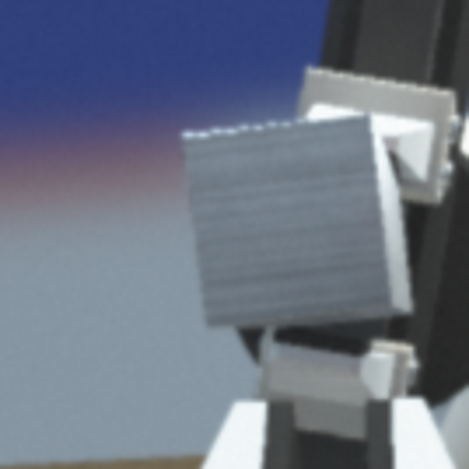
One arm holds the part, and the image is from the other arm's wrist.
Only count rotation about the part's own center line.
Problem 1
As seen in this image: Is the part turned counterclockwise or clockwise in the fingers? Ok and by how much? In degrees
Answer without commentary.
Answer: 16° counterclockwise
